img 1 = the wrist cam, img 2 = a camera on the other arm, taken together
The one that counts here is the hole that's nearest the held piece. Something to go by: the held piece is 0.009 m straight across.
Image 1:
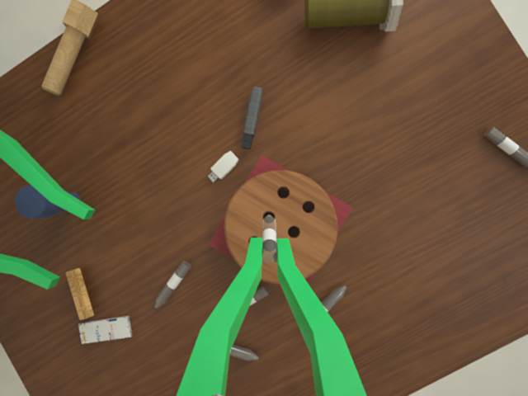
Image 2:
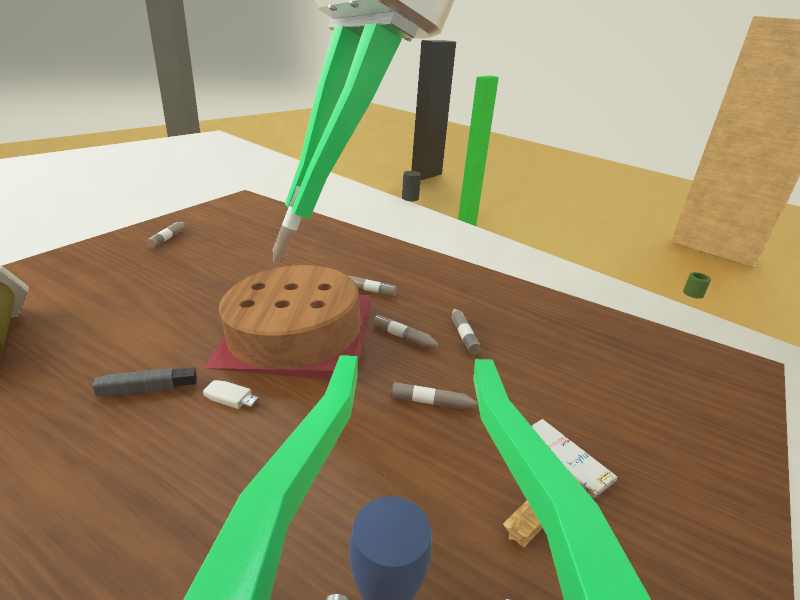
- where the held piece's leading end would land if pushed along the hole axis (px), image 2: (281, 303)
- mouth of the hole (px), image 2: (282, 303)
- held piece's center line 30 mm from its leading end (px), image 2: (292, 219)
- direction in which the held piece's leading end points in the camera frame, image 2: [-0.40, 0.88, 0.24]
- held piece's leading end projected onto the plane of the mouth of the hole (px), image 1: (269, 216)
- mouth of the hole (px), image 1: (268, 217)
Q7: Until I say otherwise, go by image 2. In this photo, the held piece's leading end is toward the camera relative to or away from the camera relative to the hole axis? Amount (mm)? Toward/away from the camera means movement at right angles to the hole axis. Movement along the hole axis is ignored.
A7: away, 0.8 mm
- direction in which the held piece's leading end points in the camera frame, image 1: [0.02, -0.43, 0.90]
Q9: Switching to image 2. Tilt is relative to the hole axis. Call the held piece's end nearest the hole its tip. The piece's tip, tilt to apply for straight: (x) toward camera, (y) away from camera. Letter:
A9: y
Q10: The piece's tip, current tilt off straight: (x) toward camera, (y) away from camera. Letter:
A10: x
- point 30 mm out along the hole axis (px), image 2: (275, 261)
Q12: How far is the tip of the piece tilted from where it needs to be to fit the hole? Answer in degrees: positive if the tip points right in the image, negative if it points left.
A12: -28.6°
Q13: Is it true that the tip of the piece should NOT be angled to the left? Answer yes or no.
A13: yes
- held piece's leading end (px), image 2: (275, 264)
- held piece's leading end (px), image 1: (269, 216)
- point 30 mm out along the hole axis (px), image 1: (267, 216)
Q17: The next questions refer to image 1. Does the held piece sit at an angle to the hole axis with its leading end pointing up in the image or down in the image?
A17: up
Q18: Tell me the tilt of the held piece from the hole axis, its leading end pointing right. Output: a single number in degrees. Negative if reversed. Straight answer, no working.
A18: -1.4
